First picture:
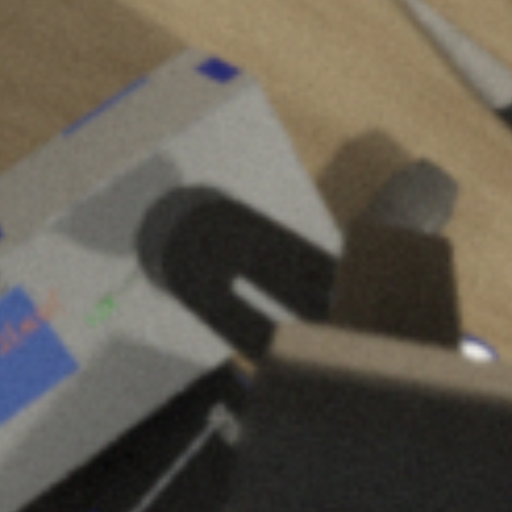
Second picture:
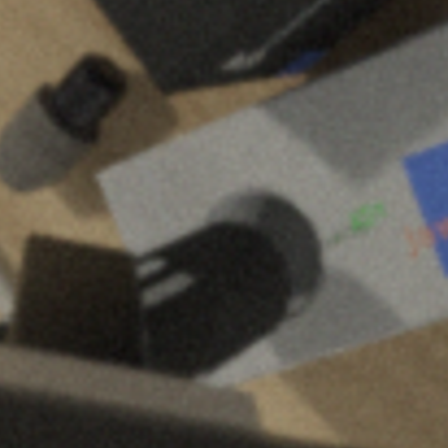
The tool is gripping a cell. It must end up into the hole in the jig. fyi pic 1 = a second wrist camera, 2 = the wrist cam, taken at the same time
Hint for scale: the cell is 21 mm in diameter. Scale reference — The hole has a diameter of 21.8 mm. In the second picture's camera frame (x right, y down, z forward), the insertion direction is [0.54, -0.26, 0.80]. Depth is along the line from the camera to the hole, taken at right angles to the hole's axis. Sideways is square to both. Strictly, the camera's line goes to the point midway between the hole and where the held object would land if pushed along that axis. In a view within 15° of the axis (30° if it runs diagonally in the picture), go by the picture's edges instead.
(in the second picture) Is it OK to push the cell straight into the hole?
Not yet. Swing the cell's tail end 3 degrees closer to the camera, pivoting on its tip. Move the cell 1.9 mm up in the image and 0.8 mm closer to the camera. Then guide it straight in.
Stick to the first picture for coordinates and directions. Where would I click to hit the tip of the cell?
[217, 256]
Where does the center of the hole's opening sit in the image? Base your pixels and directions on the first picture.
[194, 244]
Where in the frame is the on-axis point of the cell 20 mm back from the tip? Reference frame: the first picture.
[267, 291]
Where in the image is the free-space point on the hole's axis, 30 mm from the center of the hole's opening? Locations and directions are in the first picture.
[259, 302]
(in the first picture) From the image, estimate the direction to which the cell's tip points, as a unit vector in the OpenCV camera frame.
[-0.50, -0.33, 0.80]
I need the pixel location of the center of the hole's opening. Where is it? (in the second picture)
[261, 256]
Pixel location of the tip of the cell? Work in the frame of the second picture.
[233, 282]
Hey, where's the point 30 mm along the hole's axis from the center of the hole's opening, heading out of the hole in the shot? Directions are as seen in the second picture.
[186, 293]
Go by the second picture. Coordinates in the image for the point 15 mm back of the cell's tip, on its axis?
[191, 305]
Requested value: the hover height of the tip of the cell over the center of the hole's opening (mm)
12.5
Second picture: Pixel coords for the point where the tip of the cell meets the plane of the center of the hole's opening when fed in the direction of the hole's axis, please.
[262, 267]
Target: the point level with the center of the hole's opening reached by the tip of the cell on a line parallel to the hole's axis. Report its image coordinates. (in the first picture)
[192, 234]
